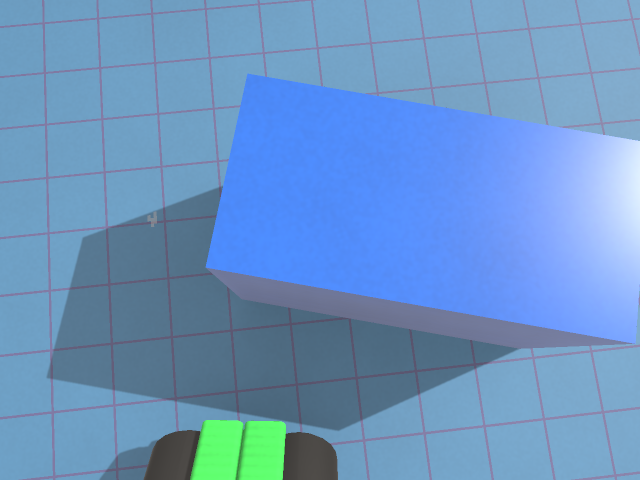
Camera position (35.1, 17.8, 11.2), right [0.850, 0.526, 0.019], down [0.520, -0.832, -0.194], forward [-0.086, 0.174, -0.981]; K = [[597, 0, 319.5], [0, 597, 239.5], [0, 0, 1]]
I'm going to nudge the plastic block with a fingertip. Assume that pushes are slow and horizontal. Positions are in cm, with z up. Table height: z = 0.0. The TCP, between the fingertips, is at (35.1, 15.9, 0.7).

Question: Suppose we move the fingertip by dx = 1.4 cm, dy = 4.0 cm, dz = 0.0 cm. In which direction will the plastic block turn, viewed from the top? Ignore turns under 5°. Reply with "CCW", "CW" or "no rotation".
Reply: CCW

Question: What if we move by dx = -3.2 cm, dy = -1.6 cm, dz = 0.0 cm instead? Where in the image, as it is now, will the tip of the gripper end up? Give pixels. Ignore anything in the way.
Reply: (35, 440)
